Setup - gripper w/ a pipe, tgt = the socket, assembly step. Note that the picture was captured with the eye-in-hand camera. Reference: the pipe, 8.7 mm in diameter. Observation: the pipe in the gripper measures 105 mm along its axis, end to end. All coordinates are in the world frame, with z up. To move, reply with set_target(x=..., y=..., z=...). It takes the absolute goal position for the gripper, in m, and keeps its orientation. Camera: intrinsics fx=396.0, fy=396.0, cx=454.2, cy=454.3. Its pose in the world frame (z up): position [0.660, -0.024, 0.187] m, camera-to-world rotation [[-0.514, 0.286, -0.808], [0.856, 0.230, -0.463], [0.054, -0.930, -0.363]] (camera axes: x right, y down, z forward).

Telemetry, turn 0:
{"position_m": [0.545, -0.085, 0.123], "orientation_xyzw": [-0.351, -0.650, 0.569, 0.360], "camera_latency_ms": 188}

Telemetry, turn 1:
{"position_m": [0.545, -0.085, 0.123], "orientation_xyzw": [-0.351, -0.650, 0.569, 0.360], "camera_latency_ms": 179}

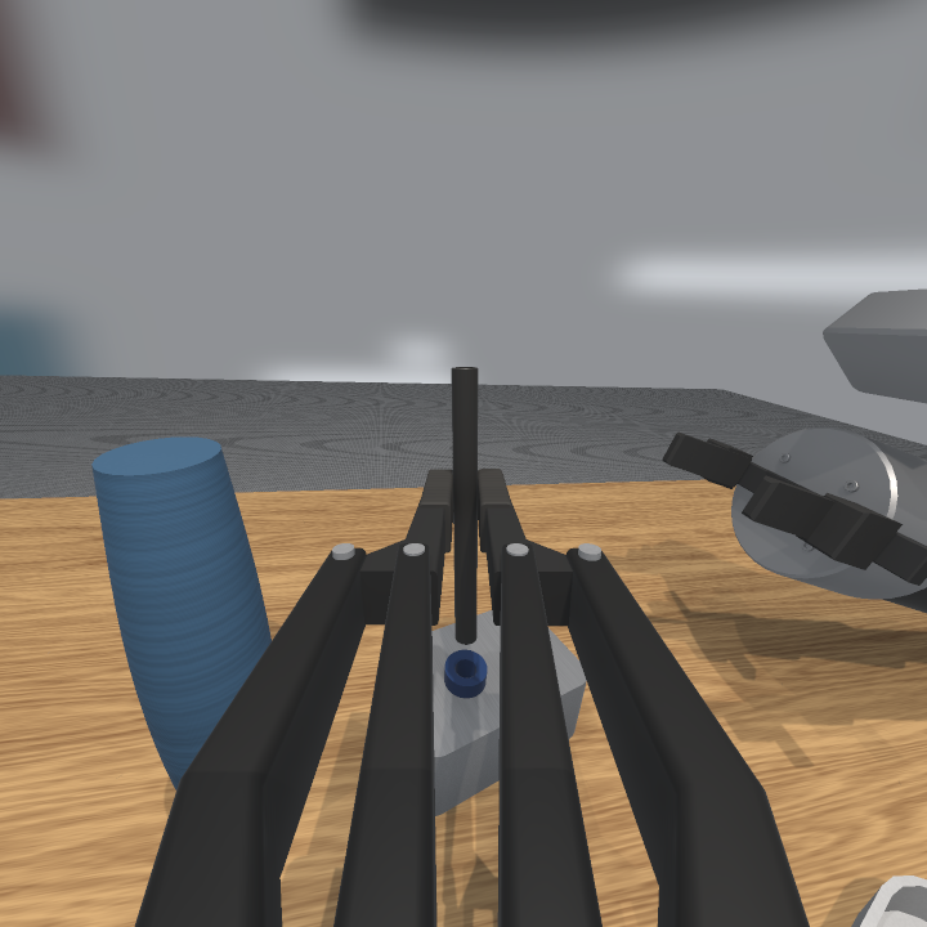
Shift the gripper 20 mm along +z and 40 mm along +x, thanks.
set_target(x=0.585, y=-0.085, z=0.143)

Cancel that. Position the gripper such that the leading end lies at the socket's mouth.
set_target(x=0.541, y=-0.086, z=0.102)
